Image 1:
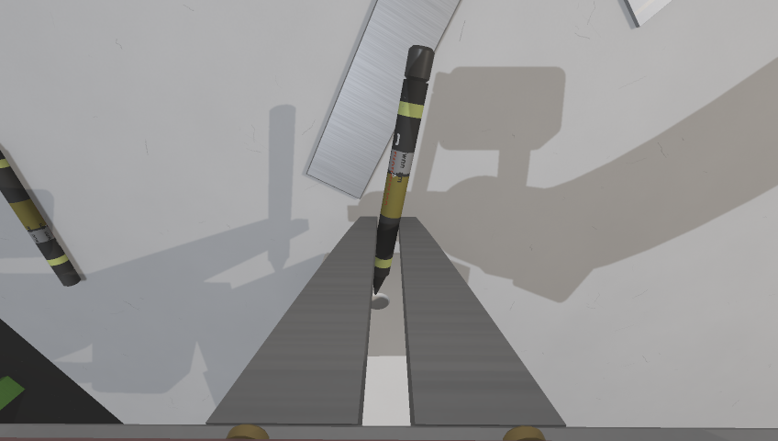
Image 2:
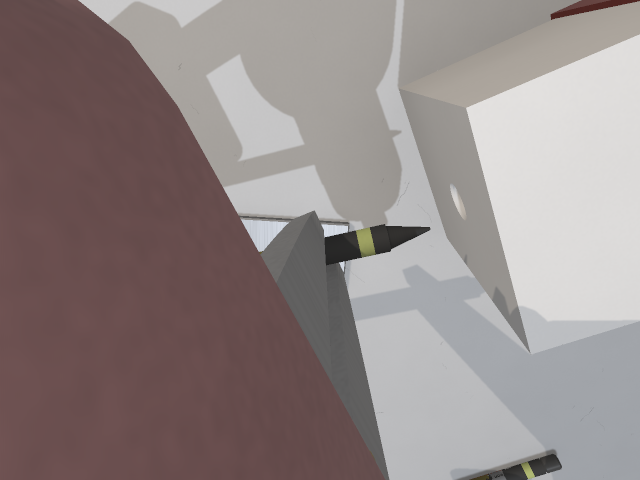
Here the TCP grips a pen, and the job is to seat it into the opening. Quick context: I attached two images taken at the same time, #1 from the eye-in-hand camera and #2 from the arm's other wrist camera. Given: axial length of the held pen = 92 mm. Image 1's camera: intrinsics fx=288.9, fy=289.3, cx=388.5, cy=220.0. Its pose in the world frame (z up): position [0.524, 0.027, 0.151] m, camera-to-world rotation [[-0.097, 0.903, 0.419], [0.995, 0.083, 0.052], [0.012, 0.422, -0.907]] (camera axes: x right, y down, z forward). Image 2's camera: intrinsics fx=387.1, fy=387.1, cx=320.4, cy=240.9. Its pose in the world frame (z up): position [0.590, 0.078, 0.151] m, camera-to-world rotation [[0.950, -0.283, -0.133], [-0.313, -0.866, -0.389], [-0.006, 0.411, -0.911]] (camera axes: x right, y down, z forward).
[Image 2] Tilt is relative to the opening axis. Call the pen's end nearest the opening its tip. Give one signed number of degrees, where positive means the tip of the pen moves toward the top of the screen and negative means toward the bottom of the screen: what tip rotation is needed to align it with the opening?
9
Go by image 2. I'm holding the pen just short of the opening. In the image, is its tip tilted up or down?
Down
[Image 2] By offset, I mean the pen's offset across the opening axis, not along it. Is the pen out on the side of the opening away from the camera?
No
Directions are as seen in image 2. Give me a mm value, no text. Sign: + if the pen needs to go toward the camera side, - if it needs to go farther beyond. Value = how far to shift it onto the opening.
-7.5
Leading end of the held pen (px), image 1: (375, 294)
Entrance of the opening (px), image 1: (377, 300)
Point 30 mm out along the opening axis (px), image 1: (377, 245)
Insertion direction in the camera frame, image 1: [-0.01, 0.91, 0.42]
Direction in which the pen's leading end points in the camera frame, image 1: [-0.17, 0.90, 0.41]
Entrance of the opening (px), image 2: (458, 201)
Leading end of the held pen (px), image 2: (430, 228)
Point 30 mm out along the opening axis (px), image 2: (361, 238)
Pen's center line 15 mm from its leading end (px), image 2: (376, 240)
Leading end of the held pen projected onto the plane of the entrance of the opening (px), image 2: (468, 213)
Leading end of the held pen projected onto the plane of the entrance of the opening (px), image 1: (375, 313)
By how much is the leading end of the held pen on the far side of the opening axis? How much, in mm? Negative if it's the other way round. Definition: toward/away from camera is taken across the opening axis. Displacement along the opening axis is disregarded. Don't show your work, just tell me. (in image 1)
-8.6
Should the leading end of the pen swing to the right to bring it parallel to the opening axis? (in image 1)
Yes
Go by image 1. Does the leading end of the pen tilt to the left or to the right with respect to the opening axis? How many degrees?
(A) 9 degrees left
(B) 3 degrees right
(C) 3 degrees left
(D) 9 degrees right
A
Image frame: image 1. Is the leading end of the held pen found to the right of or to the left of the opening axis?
Left
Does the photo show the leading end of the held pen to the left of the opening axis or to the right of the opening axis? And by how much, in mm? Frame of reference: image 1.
0.9 mm left
